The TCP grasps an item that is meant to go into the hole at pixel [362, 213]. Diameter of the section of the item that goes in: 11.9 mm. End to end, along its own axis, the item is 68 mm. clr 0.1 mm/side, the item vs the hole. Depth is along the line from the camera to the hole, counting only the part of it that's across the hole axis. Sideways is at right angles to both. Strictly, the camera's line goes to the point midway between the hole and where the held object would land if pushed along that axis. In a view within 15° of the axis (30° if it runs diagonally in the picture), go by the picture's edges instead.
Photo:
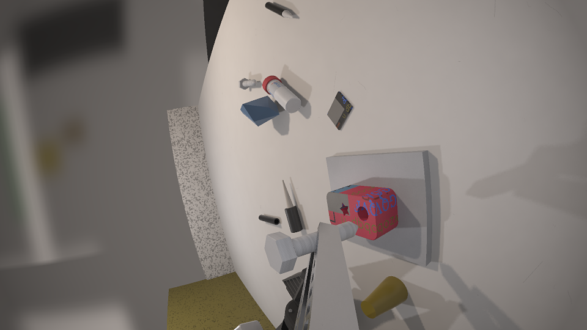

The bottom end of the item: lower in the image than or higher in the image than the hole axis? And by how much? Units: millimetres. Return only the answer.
7.1 mm lower

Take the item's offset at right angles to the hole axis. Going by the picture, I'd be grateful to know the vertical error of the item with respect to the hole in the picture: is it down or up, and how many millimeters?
Down, 7.1 mm

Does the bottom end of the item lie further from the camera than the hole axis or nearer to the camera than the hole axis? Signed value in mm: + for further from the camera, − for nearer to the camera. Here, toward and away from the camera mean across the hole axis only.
-5.3

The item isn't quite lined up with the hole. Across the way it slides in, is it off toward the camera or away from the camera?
toward
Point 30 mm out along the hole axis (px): (333, 226)
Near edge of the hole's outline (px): (367, 211)
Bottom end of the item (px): (356, 226)

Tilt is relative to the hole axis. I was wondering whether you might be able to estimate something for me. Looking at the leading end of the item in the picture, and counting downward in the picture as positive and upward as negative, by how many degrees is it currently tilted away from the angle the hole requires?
+4°

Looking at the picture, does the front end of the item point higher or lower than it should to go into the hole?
lower
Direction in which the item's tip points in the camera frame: [0.85, -0.09, 0.52]

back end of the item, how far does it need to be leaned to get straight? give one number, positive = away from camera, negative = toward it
+6°

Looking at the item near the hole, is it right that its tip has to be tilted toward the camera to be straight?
Yes
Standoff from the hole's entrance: 14.6 mm
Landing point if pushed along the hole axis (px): (370, 220)
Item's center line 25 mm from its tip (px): (330, 236)
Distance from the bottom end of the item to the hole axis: 8.9 mm
